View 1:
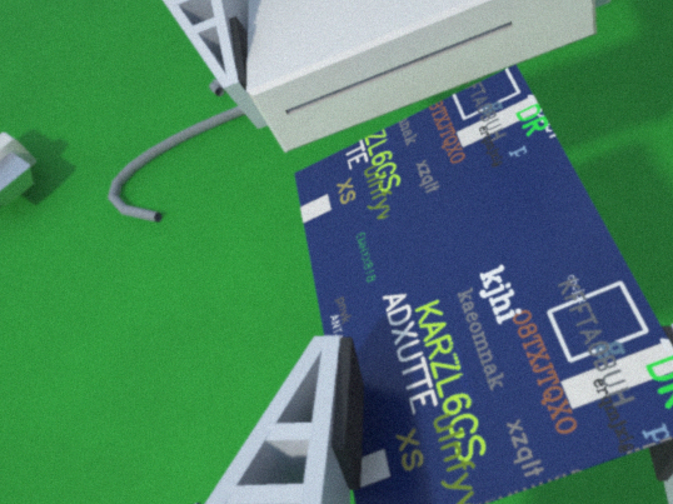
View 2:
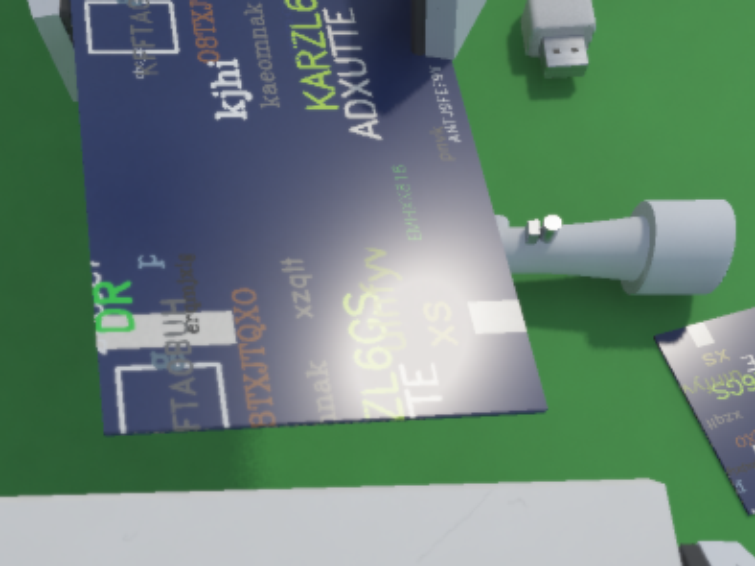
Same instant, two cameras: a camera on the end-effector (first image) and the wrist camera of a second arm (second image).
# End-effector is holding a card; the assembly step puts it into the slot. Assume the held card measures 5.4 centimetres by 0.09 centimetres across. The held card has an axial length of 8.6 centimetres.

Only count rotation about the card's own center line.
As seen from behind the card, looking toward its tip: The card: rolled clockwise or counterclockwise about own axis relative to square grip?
Counterclockwise
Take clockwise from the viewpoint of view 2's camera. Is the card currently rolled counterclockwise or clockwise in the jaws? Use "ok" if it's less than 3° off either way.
Clockwise
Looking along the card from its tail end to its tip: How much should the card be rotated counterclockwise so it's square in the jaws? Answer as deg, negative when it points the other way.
-18
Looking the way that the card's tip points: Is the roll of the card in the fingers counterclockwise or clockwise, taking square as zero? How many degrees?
18° counterclockwise
